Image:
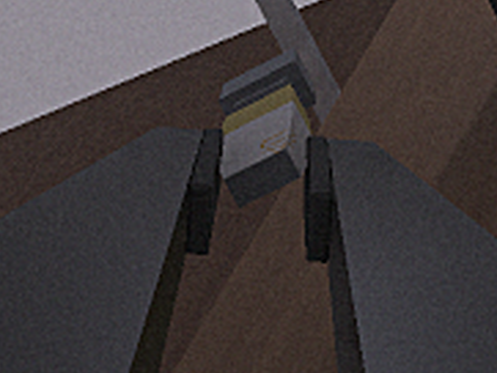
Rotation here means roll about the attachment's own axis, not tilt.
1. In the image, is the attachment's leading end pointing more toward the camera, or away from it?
Away
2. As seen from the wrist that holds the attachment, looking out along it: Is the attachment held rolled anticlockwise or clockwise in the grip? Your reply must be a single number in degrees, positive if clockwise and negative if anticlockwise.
-32
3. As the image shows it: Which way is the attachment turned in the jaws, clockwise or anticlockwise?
Anticlockwise
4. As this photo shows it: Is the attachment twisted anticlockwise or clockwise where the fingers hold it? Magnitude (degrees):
Anticlockwise, 32°
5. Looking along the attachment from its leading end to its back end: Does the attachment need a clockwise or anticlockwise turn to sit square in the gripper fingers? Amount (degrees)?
Anticlockwise, 32°
